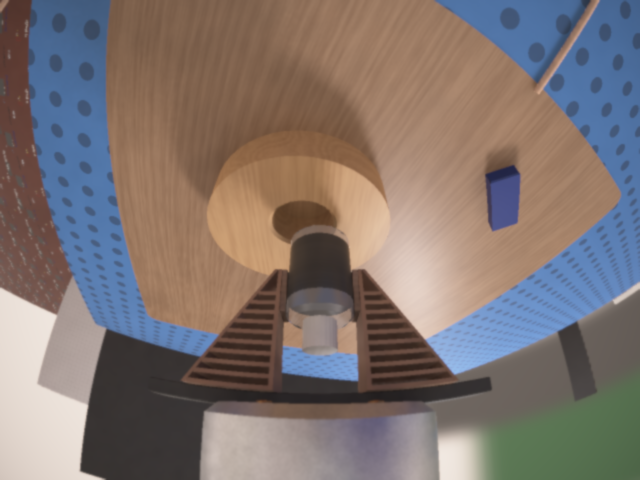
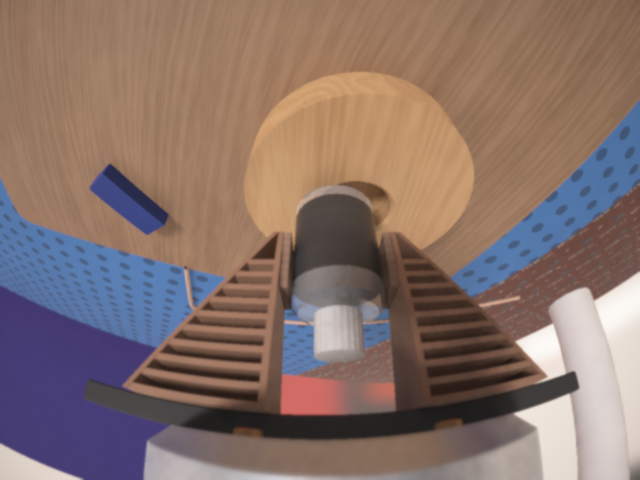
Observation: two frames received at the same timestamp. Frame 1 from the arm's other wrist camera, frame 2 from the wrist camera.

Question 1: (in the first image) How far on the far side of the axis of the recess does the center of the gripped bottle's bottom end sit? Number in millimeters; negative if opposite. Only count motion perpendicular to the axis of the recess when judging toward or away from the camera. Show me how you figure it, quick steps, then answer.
The first image: leading end at (319, 241), recess at (302, 225)
The second image: leading end at (334, 209), recess at (354, 212)
Let g be the gap along the axis, d the offset away from the first image's camera, and s the offset to the right in the first image
s ≈ 8.2 mm
In the first image it looks 7.0 mm out along the axis: 0.75 g + 0.66 d - 0.03 s = 7.0
In the second image it looks -1.7 mm out along the axis: 0.73 g - 0.67 d - 0.13 s = -1.7
Solving: g = 4.5 mm, d = 5.9 mm
Answer: 5.9

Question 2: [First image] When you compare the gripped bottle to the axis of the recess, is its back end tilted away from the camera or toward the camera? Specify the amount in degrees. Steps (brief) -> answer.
If it were straight, the gripped bottle would be seen about 52° from end-on
It's seen about 52° from end-on
Its back end leans 52 - 52 = 0°
Answer: 0°
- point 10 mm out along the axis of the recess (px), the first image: (301, 242)
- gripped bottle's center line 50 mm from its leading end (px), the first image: (320, 345)
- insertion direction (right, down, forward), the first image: [0.00, -0.78, 0.62]
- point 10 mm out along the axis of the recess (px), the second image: (356, 232)
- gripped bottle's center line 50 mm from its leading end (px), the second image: (339, 348)
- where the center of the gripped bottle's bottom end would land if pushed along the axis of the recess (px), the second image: (334, 200)
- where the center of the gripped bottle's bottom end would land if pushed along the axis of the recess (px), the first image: (319, 233)

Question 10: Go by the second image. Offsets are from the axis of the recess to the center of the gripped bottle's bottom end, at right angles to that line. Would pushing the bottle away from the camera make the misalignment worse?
No

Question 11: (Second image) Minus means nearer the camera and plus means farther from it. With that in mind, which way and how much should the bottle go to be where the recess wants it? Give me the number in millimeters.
+7.0 mm
